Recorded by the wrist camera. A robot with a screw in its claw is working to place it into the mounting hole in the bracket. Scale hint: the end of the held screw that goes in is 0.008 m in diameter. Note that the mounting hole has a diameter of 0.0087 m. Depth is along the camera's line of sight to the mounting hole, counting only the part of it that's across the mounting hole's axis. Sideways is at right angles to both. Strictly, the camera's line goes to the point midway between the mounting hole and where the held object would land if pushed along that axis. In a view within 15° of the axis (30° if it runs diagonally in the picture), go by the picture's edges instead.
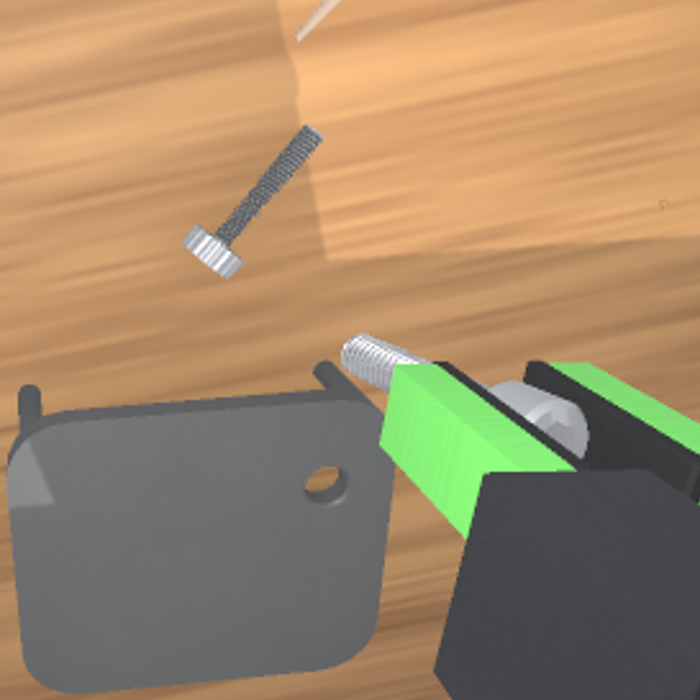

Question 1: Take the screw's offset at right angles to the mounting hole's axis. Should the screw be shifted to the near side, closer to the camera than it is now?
No
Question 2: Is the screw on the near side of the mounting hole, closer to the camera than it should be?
Yes
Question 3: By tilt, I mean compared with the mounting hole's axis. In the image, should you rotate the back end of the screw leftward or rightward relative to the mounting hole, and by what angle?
Leftward, 12°
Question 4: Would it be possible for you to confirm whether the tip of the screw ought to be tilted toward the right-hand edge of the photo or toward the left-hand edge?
It ought to be tilted toward the right-hand edge.
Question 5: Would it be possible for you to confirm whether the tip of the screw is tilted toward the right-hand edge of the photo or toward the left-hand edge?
It is tilted toward the left-hand edge.
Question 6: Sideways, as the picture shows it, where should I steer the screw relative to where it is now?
Further left
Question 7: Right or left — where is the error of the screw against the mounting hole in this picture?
Right
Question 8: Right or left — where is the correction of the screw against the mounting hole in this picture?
Left
